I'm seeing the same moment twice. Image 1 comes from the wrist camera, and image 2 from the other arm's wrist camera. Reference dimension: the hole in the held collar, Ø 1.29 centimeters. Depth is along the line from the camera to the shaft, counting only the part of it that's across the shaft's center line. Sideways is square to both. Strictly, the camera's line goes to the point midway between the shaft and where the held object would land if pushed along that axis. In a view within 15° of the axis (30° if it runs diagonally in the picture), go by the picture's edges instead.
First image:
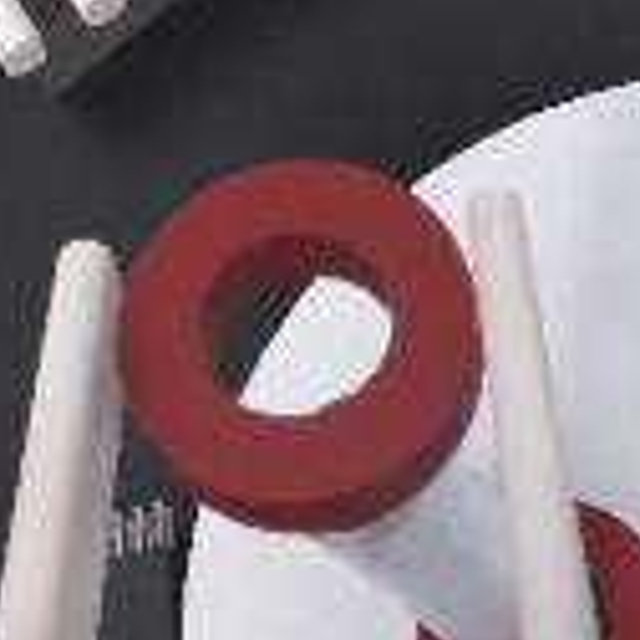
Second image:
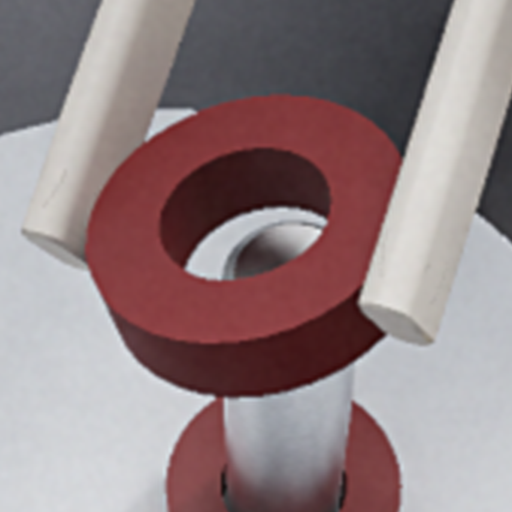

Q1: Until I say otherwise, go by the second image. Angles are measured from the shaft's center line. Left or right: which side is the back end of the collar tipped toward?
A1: Left

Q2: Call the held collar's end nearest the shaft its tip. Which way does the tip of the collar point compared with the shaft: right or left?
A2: Right

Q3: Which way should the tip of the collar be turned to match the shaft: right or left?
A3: Left

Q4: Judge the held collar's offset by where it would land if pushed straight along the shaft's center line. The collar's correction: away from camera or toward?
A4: Away from the camera.

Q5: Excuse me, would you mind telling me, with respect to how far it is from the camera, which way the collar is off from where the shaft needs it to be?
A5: Too near the camera

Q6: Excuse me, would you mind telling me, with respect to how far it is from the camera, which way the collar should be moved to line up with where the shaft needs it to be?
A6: Farther from the camera

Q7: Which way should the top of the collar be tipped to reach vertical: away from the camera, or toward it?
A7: toward

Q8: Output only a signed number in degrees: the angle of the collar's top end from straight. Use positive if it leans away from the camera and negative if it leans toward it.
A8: 10

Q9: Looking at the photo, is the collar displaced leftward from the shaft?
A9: Yes

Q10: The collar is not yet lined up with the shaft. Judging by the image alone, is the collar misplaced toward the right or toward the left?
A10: Toward the left
